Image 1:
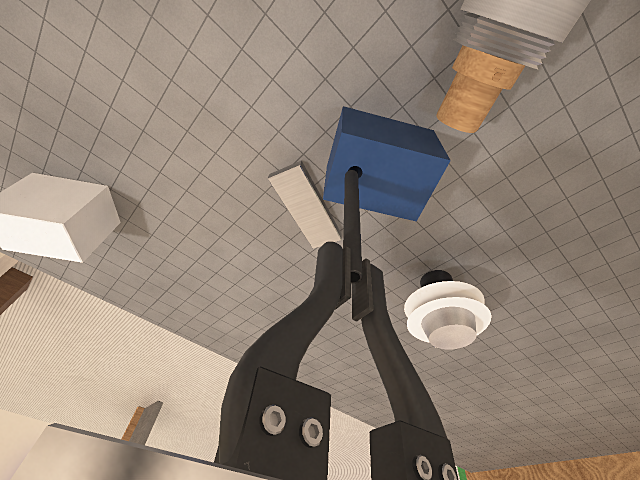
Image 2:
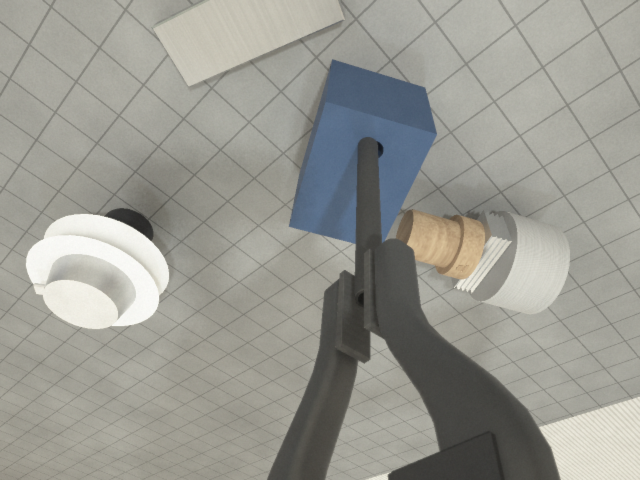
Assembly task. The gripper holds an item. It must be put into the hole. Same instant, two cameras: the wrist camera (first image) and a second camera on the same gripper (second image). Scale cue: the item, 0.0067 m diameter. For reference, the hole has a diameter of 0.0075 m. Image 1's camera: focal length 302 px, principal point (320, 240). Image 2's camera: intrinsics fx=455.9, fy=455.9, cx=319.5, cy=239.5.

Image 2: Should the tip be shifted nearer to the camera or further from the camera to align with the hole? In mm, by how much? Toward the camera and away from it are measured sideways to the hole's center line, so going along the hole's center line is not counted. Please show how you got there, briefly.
Image 2: tip at (367, 145), hole at (372, 150)
Image 1: tip at (351, 176), hole at (354, 172)
Let g be the gap along the axis, d the offset away from image 2's camera, and s the offset to the right in image 2
s ≈ -1.6 mm
In image 2 it looks -1.5 mm out along the axis: 0.49 g + 0.87 d + 0.01 s = -1.5
In image 1 it looks -1.8 mm across the axis (right is positive): 1.0 d - 0.03 s = -1.8
Solving: g = 0.3 mm, d = -1.8 mm
=> 1.8 mm further
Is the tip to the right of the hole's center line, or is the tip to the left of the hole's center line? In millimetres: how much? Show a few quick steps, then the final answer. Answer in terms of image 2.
Tip at (367, 145), hole at (372, 150)
Gap along the axis ≈ 0.2 mm
Pushed straight in, it lands at (367, 145)
Its miss has a component of 4.8 px to the left
Scale that way ≈ 3.01 px/mm
Offset = 4.8 / 3.01 = 1.6 mm
=> 1.6 mm left
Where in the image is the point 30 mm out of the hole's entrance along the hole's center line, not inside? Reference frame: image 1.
(355, 207)
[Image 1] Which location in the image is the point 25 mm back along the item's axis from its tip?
(351, 204)
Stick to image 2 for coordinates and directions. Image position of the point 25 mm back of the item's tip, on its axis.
(368, 188)
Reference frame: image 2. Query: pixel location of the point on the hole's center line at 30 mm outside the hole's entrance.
(373, 203)
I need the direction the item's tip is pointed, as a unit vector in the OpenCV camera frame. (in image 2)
[0.07, -0.65, 0.76]
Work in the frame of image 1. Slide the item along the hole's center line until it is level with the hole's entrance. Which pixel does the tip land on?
(351, 175)
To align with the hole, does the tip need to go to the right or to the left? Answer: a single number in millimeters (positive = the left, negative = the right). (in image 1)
-1.8
